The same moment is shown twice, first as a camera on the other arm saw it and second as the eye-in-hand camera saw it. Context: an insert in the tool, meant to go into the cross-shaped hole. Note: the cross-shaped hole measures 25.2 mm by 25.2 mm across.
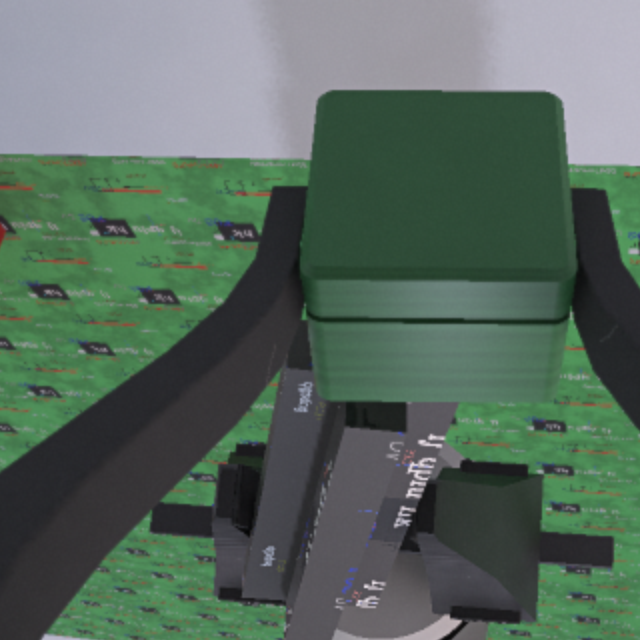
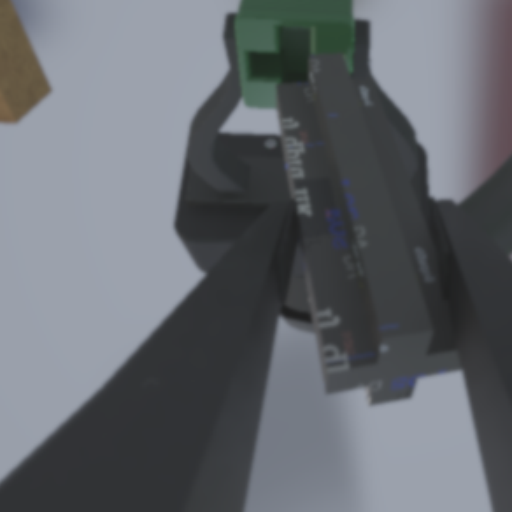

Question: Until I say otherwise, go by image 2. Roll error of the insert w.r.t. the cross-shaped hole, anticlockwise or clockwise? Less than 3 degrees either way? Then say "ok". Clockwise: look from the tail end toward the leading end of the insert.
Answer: ok
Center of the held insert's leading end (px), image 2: (324, 94)
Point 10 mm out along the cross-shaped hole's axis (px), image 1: (437, 350)
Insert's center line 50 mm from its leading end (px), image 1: (329, 516)

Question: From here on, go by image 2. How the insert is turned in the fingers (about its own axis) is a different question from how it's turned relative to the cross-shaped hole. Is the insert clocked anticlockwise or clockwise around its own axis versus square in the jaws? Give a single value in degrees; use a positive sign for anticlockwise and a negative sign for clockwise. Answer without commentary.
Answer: -5.3
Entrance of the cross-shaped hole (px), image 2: (295, 68)
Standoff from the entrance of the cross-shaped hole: 11.2 mm
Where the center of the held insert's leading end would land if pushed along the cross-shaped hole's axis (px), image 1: (375, 303)
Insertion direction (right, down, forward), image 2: [-0.02, -0.72, 0.70]

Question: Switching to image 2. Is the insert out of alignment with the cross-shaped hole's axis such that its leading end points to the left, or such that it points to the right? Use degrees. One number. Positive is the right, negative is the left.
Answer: -11.4
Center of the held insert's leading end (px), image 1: (377, 352)
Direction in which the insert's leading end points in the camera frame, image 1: [0.19, -0.62, -0.76]
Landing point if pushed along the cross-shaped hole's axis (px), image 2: (325, 68)
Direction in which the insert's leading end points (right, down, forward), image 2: [-0.22, -0.70, 0.68]
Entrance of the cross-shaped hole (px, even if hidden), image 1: (437, 306)
